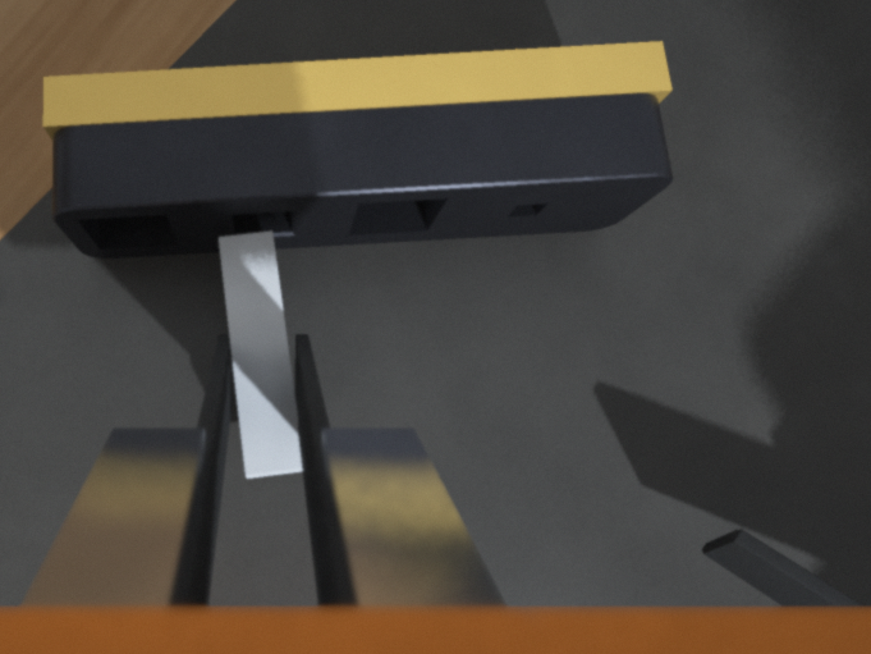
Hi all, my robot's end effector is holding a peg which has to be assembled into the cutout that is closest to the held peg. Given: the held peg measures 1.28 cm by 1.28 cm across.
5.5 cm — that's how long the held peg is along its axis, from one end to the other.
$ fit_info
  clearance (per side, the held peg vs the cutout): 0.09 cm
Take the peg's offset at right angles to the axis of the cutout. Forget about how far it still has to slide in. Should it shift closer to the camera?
Yes
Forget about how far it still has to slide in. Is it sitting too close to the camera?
No
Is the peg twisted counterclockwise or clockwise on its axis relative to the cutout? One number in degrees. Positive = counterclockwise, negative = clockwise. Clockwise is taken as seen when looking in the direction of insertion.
-1
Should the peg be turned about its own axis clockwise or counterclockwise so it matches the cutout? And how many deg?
1° counterclockwise
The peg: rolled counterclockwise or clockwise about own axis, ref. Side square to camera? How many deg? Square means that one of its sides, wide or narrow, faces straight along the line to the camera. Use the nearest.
1° clockwise
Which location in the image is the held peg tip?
(246, 244)
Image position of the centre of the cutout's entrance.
(263, 225)
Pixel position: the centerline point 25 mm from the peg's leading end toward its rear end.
(258, 343)
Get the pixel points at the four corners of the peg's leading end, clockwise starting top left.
(218, 237), (272, 231), (271, 251), (221, 257)
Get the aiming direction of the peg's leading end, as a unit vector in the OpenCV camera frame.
[-0.12, -0.96, 0.25]
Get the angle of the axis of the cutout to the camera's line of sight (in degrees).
69
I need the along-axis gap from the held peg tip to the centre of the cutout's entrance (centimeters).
0.38
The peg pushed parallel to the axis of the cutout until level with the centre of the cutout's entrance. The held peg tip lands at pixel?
(245, 230)
